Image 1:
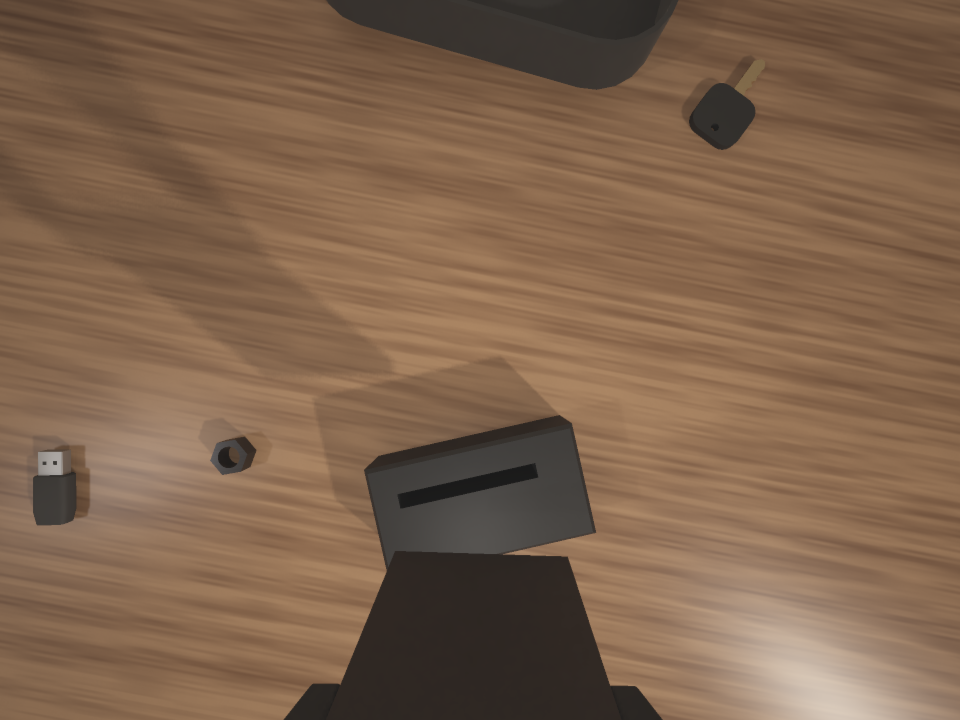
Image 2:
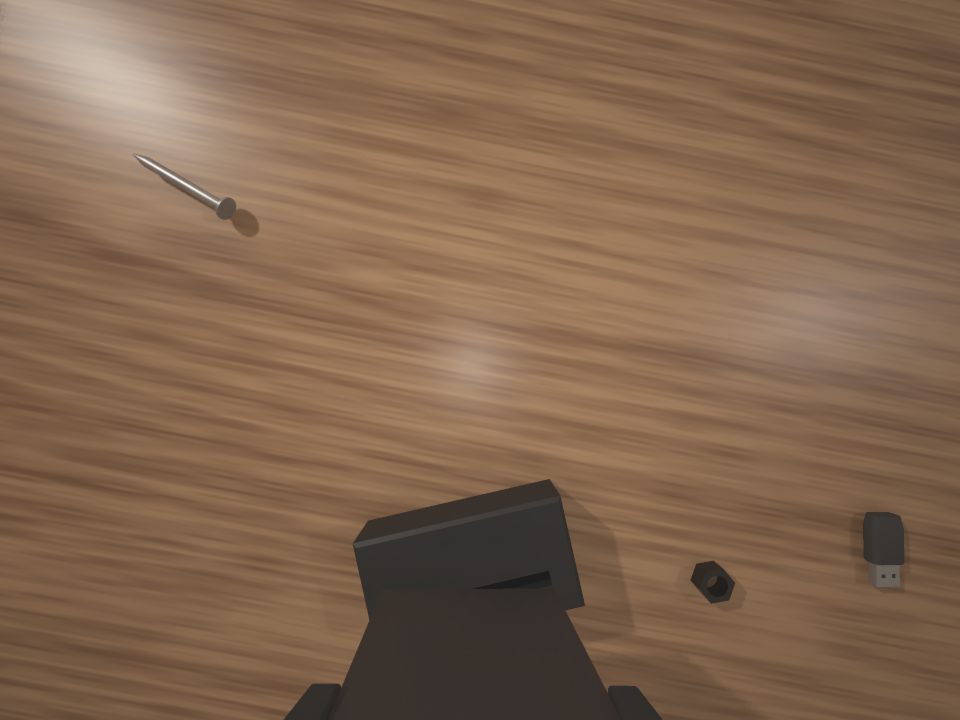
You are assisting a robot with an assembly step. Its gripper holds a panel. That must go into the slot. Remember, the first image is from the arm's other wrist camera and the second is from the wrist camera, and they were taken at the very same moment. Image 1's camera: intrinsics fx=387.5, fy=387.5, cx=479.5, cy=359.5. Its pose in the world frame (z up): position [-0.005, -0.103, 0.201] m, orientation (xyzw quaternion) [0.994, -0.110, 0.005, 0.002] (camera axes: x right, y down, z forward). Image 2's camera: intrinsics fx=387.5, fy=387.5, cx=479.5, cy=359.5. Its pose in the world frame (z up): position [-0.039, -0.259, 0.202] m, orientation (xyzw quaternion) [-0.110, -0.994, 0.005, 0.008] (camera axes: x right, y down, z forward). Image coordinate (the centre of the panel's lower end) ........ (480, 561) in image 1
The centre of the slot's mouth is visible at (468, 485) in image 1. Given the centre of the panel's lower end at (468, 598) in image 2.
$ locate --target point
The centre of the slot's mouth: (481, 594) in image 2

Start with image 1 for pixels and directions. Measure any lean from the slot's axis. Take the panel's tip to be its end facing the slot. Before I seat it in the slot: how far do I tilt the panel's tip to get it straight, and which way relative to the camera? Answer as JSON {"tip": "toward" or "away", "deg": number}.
{"tip": "away", "deg": 6}
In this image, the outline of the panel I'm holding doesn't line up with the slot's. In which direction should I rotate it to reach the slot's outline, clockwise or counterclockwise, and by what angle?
Counterclockwise, 14°.
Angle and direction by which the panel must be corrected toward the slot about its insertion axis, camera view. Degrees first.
14° counterclockwise
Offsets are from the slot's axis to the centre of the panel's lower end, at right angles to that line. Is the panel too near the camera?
No
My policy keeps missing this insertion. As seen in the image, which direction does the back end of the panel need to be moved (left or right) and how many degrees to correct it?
Right, 2 degrees
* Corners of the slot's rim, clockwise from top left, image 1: (397, 494), (535, 462), (538, 477), (400, 508)
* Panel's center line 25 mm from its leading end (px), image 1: (478, 613)
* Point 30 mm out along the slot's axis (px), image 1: (466, 512)
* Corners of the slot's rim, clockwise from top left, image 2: (410, 602), (548, 570), (552, 585), (414, 617)
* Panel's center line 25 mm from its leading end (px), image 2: (470, 639)
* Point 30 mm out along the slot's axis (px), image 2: (483, 642)
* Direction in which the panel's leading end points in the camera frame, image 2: [-0.05, 0.11, 0.99]
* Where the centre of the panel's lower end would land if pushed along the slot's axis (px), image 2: (469, 555)
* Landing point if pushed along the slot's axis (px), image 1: (479, 524)
